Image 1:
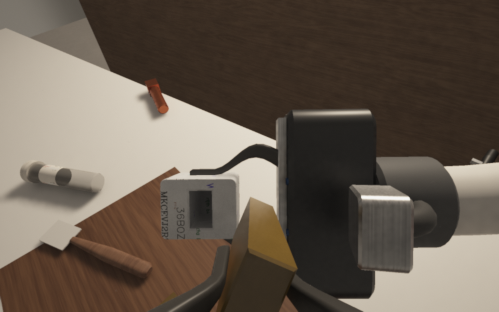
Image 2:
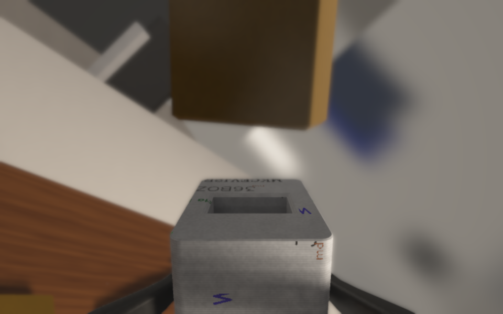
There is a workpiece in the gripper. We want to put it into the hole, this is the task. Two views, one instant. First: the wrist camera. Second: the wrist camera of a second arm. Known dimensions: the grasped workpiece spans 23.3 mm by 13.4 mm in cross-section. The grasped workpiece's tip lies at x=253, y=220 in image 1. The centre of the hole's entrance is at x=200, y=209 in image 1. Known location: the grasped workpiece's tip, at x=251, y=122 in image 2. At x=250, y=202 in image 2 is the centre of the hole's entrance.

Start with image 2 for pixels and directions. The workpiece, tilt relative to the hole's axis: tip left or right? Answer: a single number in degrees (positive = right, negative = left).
-2
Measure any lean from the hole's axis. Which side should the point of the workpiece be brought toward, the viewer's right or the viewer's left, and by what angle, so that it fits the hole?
The viewer's right, 2°
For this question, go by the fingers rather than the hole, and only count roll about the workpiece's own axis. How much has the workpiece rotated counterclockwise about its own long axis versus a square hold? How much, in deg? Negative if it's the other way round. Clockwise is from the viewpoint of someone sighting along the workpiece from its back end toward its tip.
-24
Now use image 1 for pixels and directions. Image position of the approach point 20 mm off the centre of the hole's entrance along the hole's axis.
x=194, y=218
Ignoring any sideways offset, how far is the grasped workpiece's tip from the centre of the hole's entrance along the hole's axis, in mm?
28.0 mm
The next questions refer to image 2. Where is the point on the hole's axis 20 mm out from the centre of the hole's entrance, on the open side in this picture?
x=249, y=138
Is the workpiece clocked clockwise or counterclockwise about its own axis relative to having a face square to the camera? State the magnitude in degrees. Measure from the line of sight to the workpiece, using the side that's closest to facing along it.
Clockwise, 24 deg
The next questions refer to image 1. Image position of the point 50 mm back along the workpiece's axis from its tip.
x=253, y=252
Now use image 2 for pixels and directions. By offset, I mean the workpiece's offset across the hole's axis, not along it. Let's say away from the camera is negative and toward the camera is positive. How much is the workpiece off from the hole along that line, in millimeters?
+34.1 mm
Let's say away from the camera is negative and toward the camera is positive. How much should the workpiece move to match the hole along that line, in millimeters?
-34.1 mm
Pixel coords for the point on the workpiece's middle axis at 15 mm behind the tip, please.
x=254, y=29
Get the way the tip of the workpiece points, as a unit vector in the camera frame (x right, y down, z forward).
[-0.04, 0.98, 0.22]
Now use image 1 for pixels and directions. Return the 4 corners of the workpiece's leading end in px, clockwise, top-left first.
x=251, y=198, x=270, y=206, x=255, y=243, x=235, y=234
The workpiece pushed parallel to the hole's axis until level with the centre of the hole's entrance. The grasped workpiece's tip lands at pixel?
x=253, y=208
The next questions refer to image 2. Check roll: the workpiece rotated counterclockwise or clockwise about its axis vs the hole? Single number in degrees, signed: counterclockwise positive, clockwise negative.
-24
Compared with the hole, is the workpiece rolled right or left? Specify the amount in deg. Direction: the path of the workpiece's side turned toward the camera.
Left, 24 deg
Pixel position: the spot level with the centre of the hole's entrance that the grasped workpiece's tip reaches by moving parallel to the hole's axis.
x=251, y=267
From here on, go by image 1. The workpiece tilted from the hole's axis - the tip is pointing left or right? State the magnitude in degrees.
0 deg
